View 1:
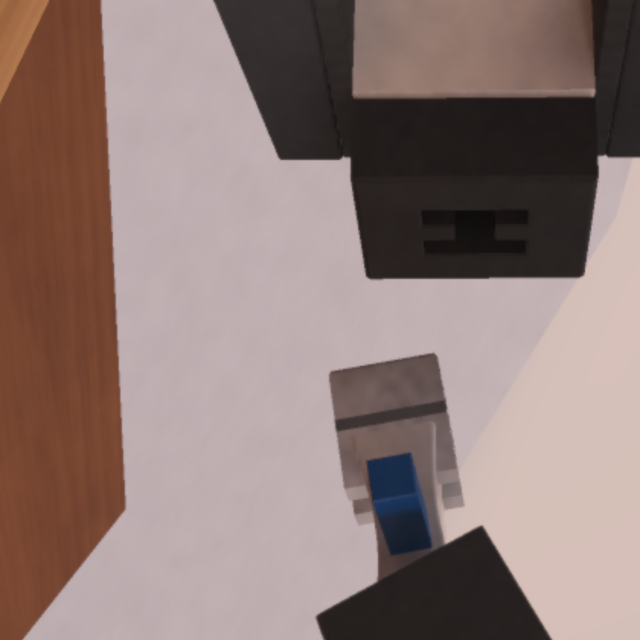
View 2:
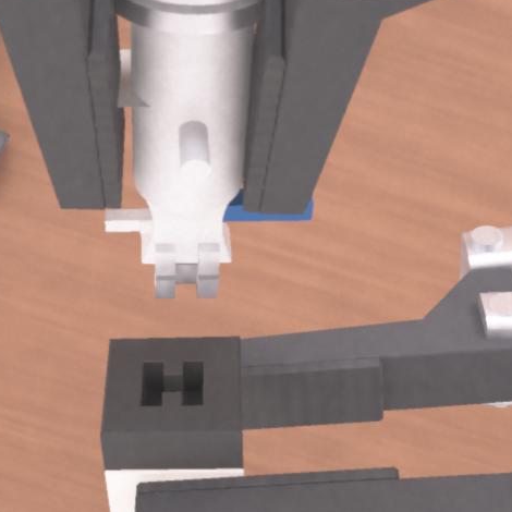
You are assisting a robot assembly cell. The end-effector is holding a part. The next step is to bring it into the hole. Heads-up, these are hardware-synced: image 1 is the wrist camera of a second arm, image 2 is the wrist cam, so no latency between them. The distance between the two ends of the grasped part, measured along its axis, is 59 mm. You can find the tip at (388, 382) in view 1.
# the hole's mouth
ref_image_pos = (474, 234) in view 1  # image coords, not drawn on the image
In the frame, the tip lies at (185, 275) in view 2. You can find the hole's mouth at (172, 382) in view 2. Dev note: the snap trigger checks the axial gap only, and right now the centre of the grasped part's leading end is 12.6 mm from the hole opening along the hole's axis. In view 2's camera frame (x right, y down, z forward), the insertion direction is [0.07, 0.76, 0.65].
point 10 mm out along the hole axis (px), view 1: (475, 357)
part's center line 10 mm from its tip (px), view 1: (408, 514)
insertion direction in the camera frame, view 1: [-0.01, -0.91, 0.41]
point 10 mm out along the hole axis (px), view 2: (168, 325)
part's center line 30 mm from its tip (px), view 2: (190, 92)
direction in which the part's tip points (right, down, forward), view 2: [0.00, 0.64, 0.77]
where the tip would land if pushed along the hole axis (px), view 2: (189, 348)
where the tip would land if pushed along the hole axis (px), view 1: (390, 222)

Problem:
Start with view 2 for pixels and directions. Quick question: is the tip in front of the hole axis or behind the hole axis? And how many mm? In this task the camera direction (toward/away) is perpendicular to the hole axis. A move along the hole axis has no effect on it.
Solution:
behind, 6.1 mm

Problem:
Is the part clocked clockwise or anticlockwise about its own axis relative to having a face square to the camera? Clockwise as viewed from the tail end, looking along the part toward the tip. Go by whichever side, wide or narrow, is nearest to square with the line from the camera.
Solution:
anticlockwise

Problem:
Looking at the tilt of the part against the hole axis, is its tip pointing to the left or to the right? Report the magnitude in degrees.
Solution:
left, 3.4°

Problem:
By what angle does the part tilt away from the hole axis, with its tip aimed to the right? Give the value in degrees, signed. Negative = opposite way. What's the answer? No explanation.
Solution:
-3.4

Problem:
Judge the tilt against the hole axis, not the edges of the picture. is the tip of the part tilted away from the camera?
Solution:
yes

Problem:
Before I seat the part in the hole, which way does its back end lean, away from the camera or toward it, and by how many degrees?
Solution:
Toward the camera, by 9.5 degrees.

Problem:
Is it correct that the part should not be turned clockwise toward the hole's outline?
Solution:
No

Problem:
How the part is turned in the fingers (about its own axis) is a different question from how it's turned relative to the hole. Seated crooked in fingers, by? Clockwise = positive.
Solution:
-3.1°

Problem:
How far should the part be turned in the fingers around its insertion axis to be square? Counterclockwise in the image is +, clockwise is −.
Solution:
-3.1°

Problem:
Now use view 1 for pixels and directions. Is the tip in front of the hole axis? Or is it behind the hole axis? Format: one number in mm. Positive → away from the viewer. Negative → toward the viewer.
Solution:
-1.9

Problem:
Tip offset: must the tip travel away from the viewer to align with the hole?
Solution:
yes
